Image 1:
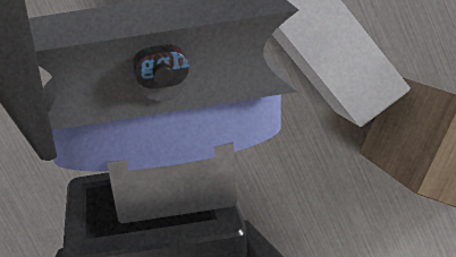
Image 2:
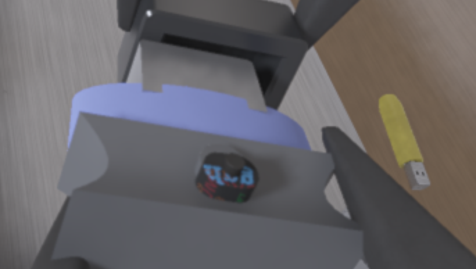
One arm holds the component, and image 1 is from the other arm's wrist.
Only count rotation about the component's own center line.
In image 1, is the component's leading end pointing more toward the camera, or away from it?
Away
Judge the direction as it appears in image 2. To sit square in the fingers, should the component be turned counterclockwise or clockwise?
Counterclockwise
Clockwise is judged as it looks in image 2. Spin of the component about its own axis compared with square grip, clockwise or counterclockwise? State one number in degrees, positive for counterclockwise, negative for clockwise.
-26
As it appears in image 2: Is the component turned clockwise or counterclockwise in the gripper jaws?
Clockwise
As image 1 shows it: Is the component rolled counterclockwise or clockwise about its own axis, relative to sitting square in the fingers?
Clockwise
